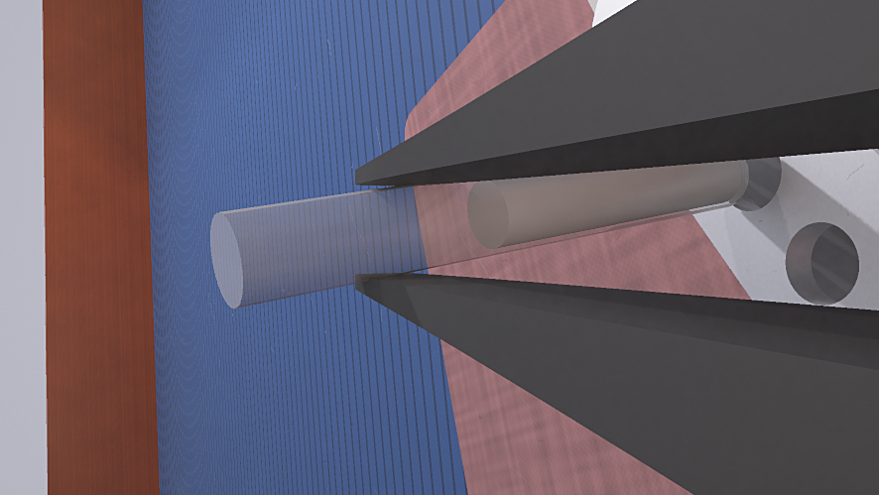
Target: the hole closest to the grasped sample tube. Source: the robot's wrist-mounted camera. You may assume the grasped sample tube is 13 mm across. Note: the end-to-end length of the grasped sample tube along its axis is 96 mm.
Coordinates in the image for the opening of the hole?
[749, 173]
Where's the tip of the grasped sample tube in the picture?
[722, 172]
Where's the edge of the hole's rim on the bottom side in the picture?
[746, 211]
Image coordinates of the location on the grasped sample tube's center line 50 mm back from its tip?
[506, 211]
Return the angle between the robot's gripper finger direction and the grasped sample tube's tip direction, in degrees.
87°
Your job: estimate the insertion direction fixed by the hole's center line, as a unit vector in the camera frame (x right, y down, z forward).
[0.91, 0.00, 0.42]
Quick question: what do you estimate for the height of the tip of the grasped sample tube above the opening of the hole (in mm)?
5 mm
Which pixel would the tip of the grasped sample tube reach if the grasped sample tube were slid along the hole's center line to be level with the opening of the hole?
[740, 173]
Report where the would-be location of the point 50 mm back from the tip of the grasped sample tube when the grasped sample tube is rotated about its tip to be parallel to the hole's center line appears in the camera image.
[493, 164]
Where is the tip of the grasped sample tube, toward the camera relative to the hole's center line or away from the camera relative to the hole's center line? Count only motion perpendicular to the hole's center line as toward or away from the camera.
Away
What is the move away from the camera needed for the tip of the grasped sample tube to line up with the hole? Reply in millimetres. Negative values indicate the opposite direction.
-2
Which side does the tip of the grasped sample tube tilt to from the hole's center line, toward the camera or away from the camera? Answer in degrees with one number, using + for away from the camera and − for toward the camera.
4
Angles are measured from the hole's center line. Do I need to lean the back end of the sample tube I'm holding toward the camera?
No.
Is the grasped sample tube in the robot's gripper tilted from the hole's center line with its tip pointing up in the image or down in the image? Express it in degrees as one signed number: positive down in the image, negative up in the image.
-8
